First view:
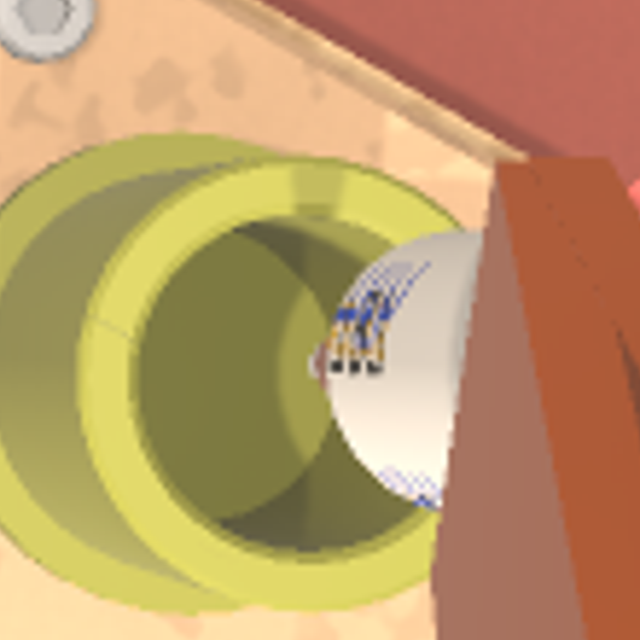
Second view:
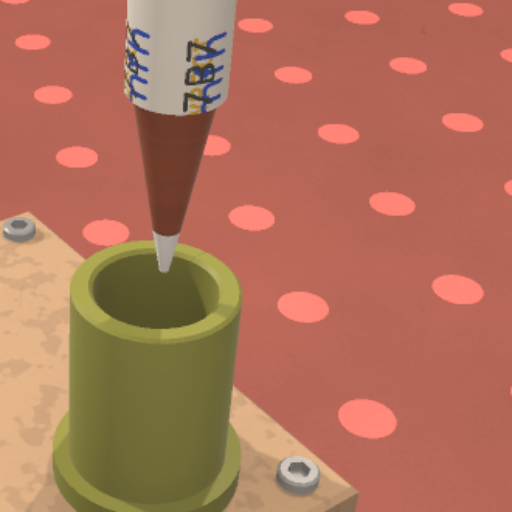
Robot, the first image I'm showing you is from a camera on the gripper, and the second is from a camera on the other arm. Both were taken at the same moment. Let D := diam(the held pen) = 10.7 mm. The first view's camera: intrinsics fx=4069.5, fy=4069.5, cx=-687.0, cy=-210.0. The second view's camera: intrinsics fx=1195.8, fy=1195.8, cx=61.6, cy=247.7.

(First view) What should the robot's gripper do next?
It's lined up and straight, so push it straight in.
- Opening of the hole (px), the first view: (306, 382)
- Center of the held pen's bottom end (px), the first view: (320, 364)
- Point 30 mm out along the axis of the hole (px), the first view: (504, 399)
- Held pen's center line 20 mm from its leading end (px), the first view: (447, 371)
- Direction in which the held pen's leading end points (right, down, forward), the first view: [0.00, 0.13, 0.99]
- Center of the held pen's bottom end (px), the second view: (164, 269)
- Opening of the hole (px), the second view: (156, 286)
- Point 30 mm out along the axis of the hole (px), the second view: (170, 48)
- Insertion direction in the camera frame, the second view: [0.00, 0.82, 0.57]
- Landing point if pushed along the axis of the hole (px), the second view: (162, 288)
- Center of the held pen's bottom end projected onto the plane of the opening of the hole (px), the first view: (305, 363)
